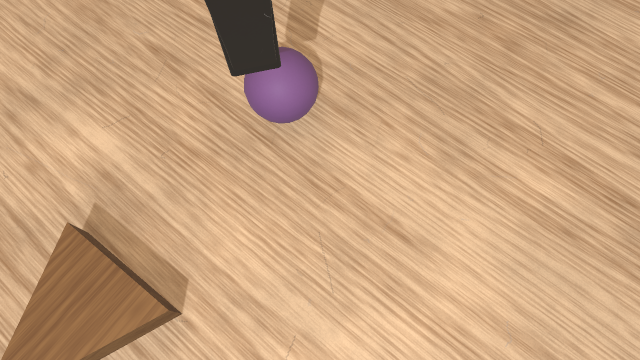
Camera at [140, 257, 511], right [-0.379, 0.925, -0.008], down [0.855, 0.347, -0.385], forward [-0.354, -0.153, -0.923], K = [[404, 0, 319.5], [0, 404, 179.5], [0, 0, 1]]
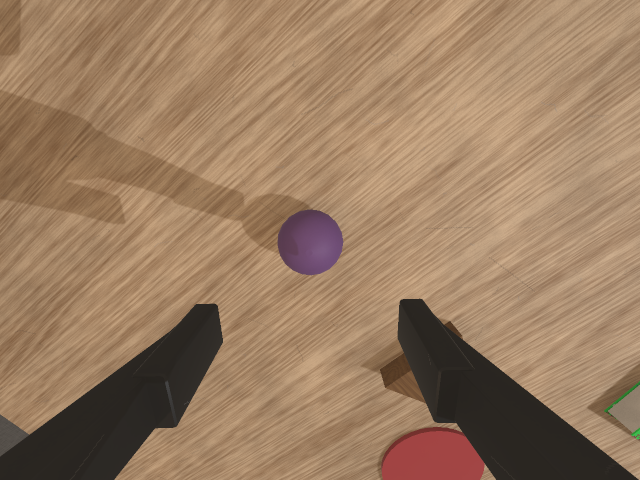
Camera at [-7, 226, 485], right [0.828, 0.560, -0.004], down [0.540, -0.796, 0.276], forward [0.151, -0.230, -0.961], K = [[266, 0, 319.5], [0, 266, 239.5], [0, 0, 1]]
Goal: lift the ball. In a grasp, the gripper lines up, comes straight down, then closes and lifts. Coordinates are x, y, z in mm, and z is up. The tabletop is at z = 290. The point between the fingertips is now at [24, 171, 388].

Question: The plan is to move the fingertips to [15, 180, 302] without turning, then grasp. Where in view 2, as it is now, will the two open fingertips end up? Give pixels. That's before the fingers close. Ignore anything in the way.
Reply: [258, 237] and [361, 235]

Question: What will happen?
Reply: It's held firmly, and lifts cleanly.
